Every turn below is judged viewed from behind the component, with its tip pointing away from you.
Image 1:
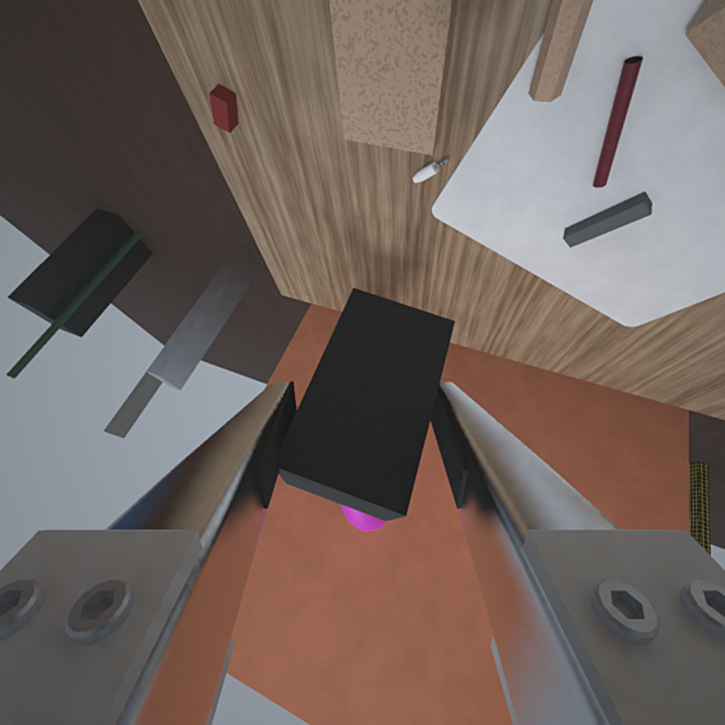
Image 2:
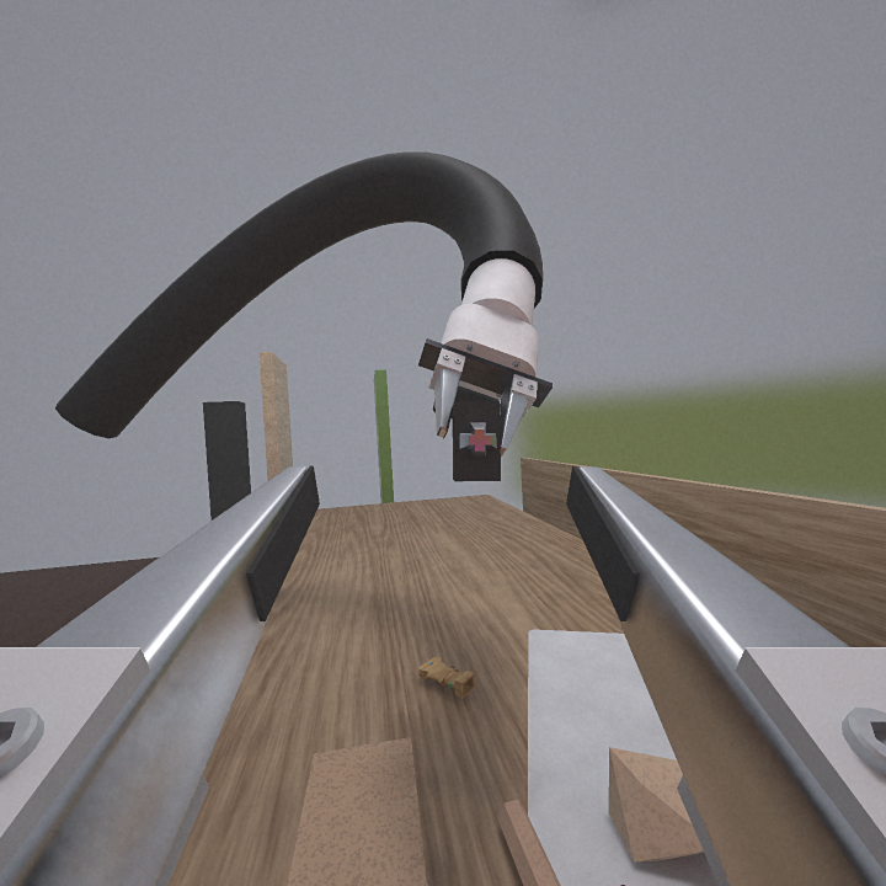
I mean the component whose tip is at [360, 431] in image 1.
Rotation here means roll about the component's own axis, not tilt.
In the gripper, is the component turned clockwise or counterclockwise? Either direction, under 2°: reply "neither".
Clockwise

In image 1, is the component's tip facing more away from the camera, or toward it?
Away
